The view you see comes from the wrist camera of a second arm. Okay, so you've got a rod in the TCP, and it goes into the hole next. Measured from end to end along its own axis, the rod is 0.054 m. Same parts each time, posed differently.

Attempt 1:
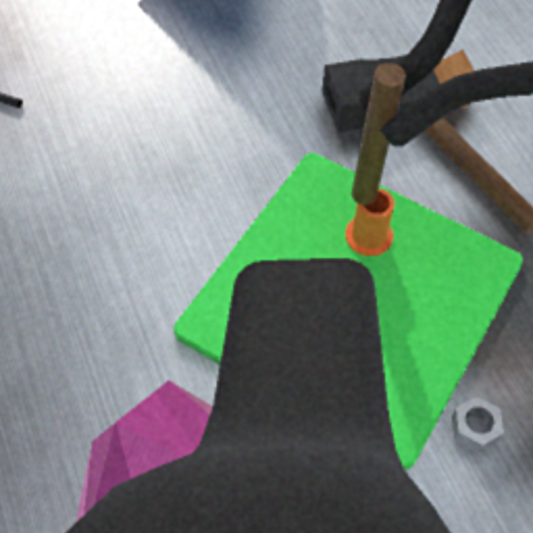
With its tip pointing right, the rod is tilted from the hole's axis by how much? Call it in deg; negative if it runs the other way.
-1.0
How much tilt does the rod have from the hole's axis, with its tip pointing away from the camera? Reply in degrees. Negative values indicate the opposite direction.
+1.2
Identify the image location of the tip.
(364, 194)
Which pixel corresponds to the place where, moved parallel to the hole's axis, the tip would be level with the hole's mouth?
(363, 197)
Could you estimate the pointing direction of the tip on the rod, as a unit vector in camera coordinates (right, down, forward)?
[-0.06, 0.55, 0.83]

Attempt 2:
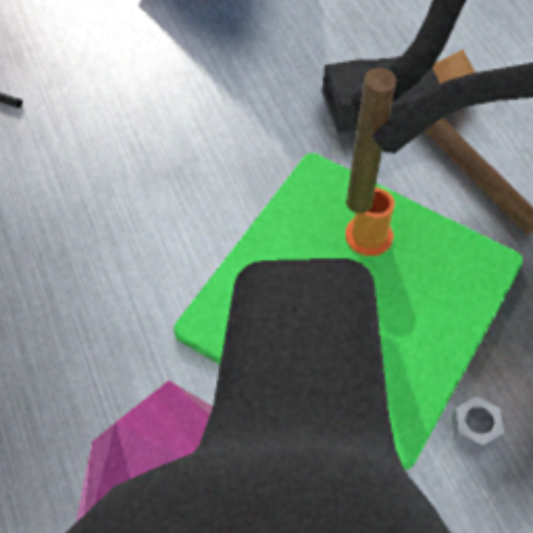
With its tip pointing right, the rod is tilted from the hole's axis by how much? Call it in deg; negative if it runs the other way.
+0.3
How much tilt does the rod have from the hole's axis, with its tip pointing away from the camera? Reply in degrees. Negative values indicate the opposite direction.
+0.6
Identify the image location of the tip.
(359, 202)
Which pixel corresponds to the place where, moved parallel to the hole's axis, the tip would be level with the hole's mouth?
(357, 210)
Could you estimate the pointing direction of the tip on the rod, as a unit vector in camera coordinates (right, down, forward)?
[-0.04, 0.56, 0.83]

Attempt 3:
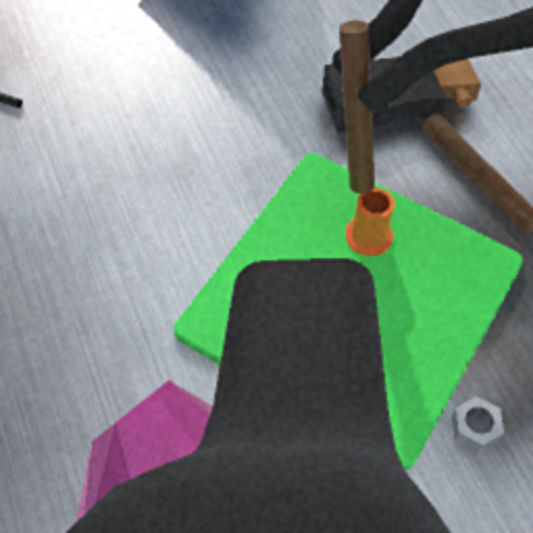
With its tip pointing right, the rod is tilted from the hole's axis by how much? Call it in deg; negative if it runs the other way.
+11.1
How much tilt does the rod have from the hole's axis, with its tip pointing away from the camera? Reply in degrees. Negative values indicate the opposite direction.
-15.0
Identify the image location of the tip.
(362, 186)
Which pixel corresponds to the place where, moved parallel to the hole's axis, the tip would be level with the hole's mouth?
(361, 190)
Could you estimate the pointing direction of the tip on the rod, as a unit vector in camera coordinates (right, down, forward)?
[0.09, 0.78, 0.62]

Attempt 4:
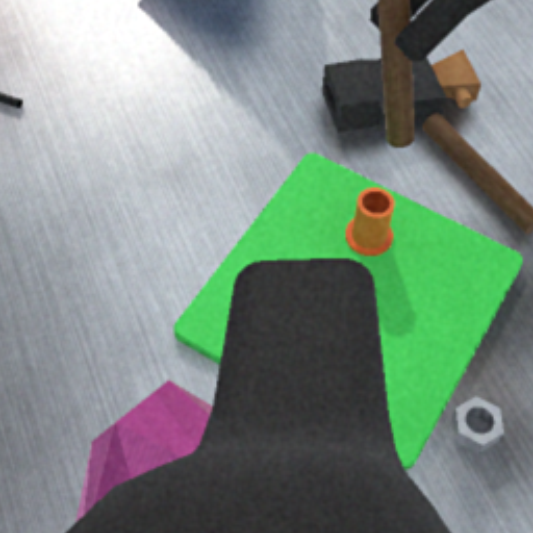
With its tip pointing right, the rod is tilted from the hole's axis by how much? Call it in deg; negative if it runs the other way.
+11.1
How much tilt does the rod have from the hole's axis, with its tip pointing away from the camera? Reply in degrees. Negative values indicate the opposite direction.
-4.4
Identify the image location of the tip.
(400, 138)
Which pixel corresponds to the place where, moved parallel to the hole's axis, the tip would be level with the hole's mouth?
(387, 197)
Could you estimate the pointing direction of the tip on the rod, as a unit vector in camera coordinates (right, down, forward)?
[0.12, 0.66, 0.74]

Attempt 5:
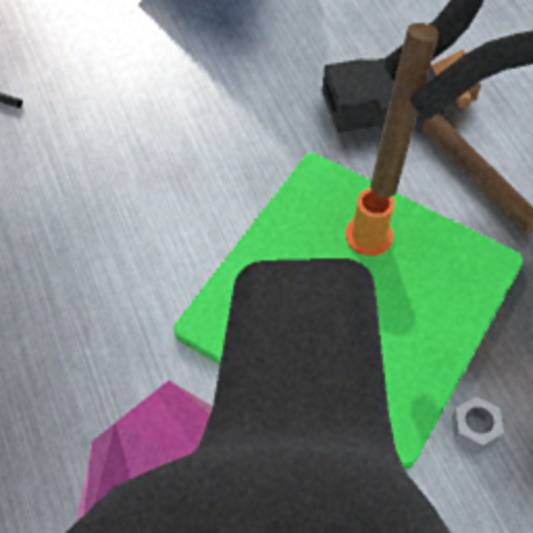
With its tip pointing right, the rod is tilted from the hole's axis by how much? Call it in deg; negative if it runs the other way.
-1.5
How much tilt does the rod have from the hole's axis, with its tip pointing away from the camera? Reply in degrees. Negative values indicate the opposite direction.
-10.7
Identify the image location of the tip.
(383, 188)
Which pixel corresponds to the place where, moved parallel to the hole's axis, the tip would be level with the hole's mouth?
(377, 216)
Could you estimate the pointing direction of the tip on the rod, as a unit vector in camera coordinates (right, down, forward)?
[-0.11, 0.70, 0.70]

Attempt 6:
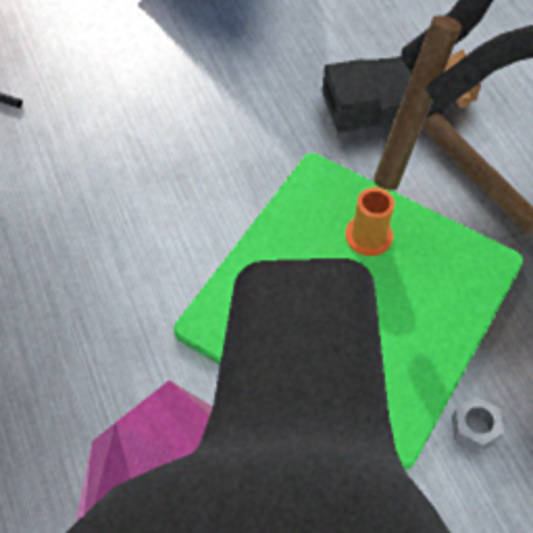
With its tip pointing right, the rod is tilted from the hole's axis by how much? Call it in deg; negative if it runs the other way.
-7.2
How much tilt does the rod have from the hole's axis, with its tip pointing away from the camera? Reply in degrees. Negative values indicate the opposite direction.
-17.6
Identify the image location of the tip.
(386, 182)
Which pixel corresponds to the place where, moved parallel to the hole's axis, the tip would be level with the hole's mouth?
(381, 202)
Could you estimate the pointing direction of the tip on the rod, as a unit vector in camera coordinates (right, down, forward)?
[-0.23, 0.75, 0.62]

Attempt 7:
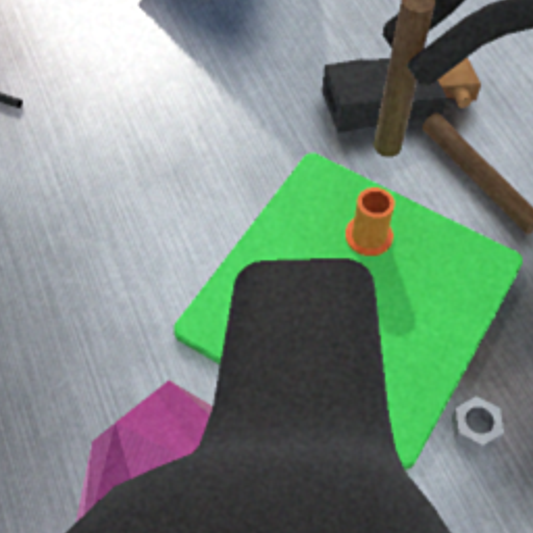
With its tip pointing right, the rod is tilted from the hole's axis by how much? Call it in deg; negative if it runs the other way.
0.0
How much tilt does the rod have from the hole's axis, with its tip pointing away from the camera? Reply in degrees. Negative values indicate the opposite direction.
0.0
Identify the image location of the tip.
(387, 146)
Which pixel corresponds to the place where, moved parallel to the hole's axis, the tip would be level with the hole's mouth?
(376, 202)
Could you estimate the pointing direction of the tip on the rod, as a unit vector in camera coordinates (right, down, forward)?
[-0.05, 0.57, 0.82]
